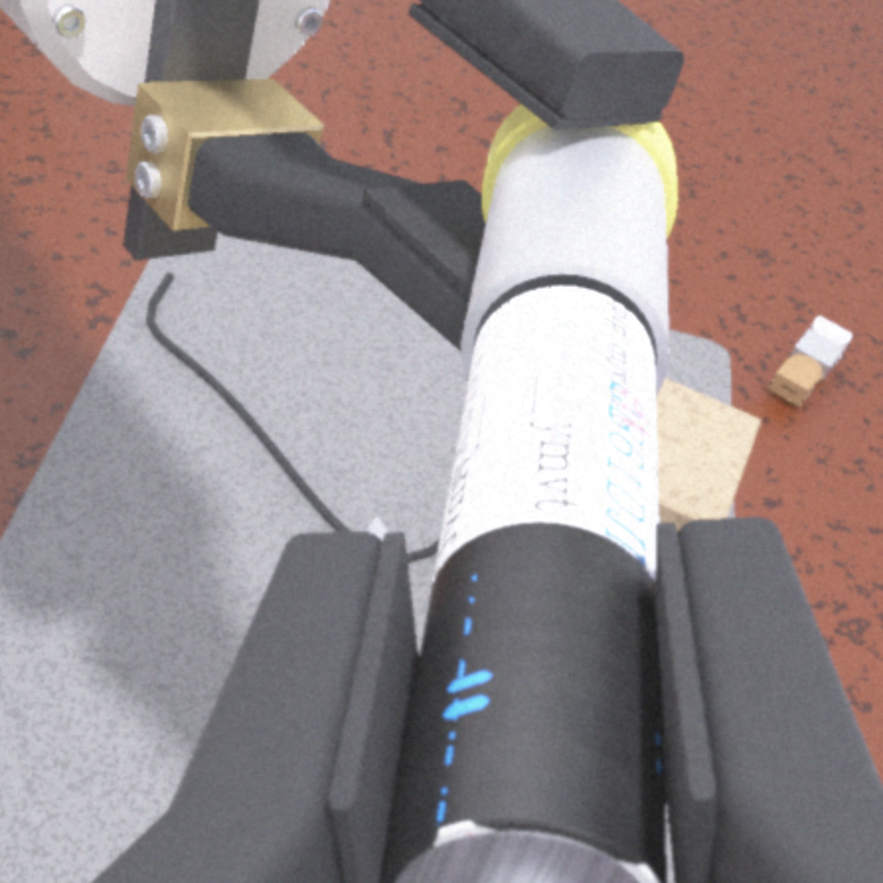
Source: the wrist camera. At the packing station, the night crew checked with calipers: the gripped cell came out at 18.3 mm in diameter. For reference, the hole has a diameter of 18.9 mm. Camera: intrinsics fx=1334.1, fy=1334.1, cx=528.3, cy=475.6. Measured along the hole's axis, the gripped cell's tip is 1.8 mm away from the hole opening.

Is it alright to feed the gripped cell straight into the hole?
Yes. It's lined up and straight, so guide it straight in.

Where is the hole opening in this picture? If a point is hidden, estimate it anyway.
[564, 356]

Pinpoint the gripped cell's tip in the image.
[563, 365]

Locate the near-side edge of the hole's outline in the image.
[572, 274]

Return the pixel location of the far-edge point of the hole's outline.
[557, 431]

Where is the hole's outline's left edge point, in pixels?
[472, 348]

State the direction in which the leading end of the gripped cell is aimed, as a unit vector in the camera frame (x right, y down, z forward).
[0.06, -0.60, 0.80]

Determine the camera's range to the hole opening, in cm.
13.7 cm

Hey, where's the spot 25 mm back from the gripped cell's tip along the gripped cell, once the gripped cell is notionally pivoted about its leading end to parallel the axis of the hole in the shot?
[549, 518]

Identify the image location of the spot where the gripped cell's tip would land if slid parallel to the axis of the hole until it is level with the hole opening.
[564, 355]
